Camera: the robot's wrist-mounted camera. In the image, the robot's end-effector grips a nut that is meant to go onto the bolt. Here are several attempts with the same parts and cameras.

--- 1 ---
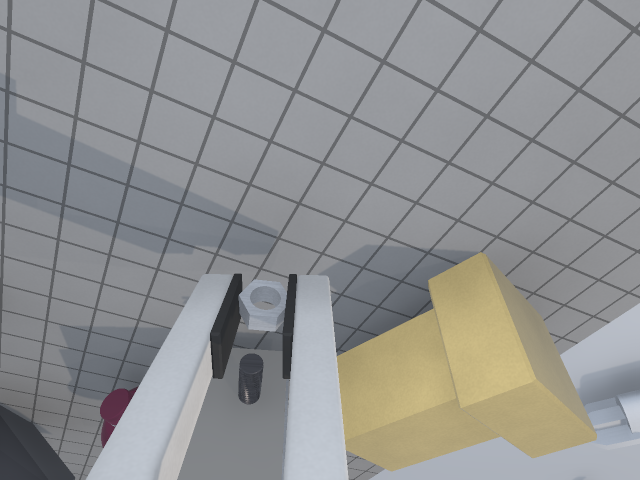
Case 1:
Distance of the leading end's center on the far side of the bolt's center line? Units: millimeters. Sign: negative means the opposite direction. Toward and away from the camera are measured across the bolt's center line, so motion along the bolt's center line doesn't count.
0

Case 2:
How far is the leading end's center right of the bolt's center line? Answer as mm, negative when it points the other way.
2

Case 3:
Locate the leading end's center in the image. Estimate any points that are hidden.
[263, 312]

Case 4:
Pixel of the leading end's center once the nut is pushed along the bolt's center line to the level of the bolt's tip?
[258, 362]

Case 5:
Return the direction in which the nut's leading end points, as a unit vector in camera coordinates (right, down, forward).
[-0.17, 0.73, 0.66]

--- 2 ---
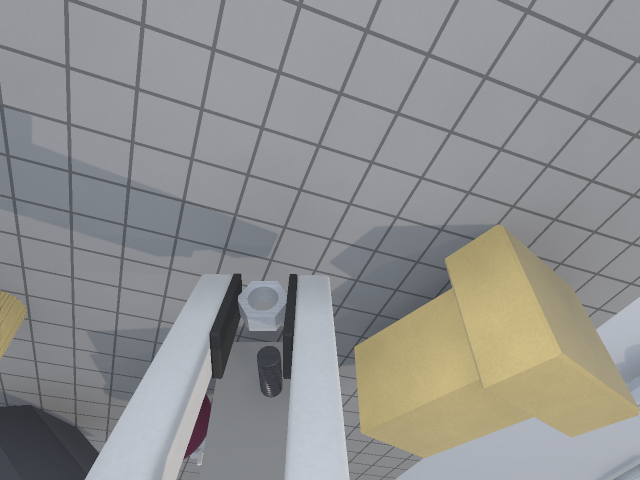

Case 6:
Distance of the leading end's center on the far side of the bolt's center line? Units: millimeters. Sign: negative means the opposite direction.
0

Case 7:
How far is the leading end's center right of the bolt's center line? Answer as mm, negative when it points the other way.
0

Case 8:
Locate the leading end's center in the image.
[264, 313]

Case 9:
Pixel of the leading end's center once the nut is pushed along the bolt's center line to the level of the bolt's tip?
[268, 355]

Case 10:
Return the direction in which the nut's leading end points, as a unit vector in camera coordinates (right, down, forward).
[-0.03, 0.73, 0.69]

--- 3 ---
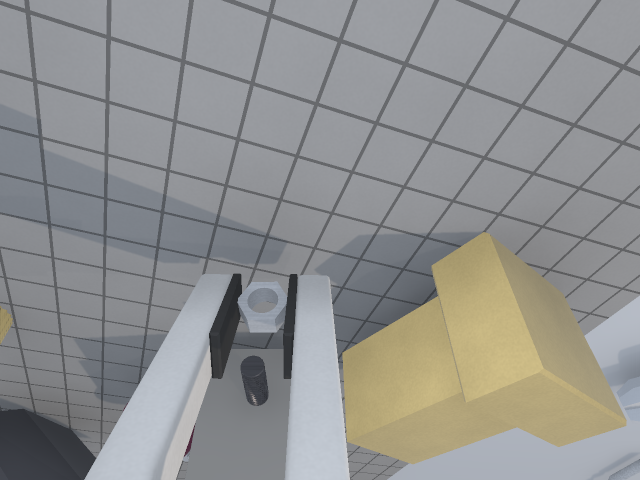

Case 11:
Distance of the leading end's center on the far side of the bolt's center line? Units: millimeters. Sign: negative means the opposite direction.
2

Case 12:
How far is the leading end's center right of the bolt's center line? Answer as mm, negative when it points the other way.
6

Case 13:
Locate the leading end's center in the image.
[265, 313]

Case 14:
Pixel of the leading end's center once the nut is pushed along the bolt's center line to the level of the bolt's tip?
[270, 355]

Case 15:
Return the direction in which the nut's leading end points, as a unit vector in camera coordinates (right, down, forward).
[0.00, 0.68, 0.73]

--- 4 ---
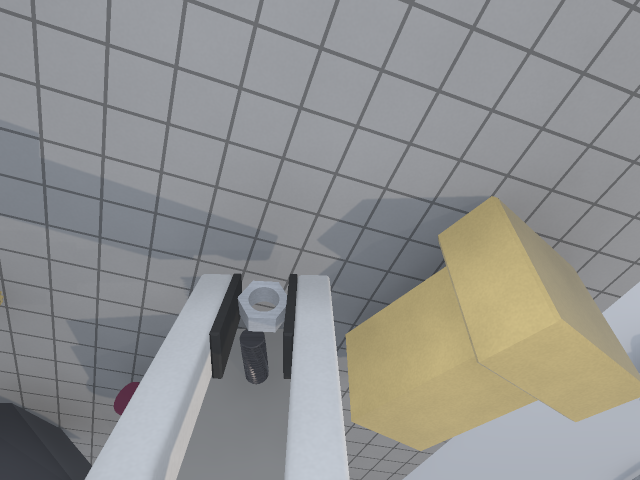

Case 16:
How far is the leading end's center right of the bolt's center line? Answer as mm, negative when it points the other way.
4

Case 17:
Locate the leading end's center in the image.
[263, 313]

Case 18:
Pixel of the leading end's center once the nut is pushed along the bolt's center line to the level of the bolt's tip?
[266, 337]

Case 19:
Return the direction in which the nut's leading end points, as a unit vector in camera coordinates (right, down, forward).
[-0.10, 0.71, 0.70]

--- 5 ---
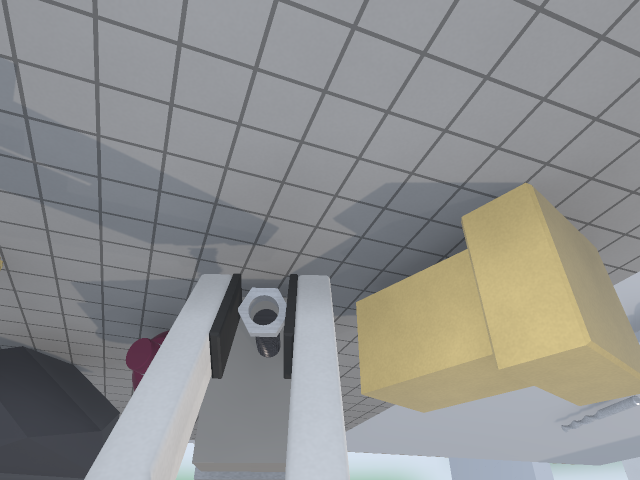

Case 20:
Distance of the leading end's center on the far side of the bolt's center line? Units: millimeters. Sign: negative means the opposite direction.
0

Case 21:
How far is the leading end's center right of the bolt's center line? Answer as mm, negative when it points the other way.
0

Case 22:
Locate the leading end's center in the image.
[265, 315]

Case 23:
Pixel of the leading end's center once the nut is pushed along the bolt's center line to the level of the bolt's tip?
[265, 319]

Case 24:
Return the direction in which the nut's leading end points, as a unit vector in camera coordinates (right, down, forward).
[-0.06, 0.37, 0.93]

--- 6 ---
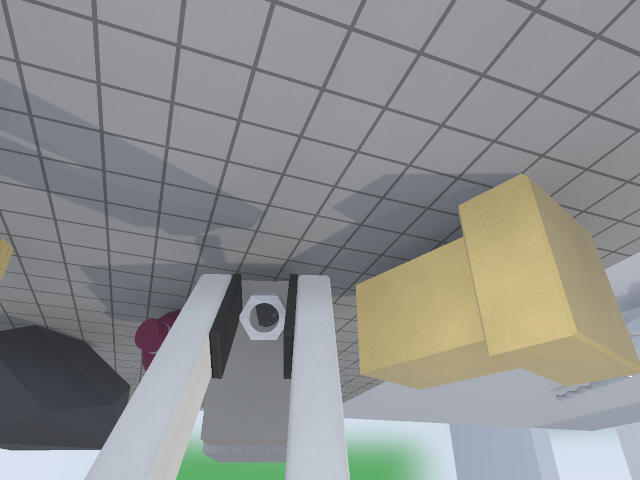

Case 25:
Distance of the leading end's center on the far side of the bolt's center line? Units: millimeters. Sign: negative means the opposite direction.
-4

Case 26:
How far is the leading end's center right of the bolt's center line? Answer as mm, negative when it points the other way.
-1

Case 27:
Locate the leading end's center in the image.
[266, 312]

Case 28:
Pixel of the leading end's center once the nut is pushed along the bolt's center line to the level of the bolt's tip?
[266, 317]

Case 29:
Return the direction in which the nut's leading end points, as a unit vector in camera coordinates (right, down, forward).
[-0.04, -0.05, 1.00]

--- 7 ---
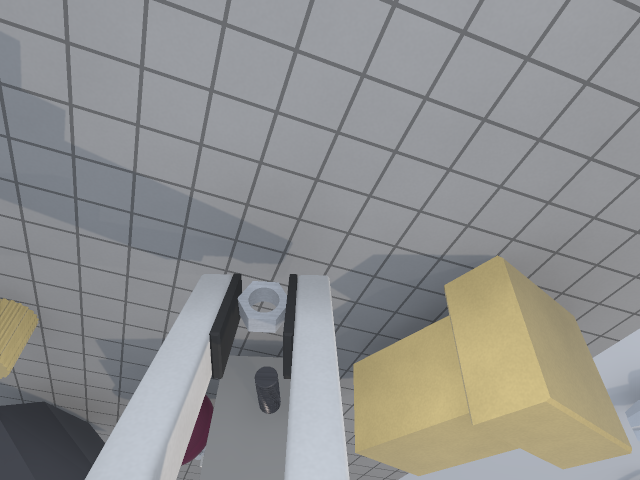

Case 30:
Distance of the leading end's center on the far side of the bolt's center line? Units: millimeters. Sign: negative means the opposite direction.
4

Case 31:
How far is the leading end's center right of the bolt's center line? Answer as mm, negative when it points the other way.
2

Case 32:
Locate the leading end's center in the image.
[263, 313]

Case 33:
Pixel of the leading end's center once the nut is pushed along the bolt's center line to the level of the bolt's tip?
[270, 365]

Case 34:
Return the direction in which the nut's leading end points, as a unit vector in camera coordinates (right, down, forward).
[-0.11, 0.69, 0.72]

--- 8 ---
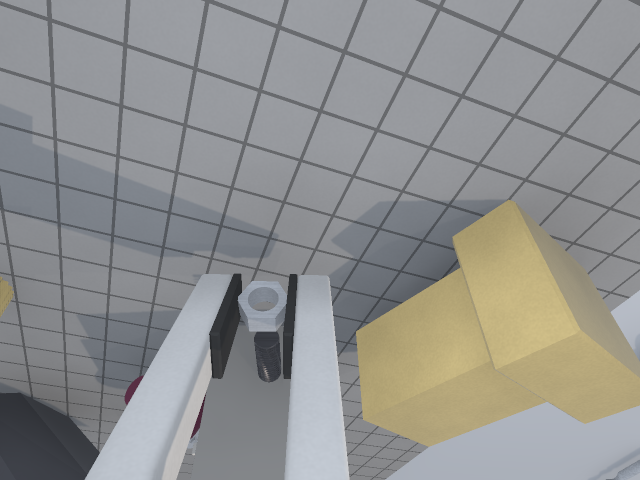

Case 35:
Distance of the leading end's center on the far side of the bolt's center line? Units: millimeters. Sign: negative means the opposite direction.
0

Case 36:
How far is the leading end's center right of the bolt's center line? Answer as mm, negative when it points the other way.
0

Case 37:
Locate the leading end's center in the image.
[264, 313]

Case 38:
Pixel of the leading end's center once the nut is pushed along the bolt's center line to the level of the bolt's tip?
[266, 336]

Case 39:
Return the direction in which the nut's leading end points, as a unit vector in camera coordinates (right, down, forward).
[-0.04, 0.71, 0.70]
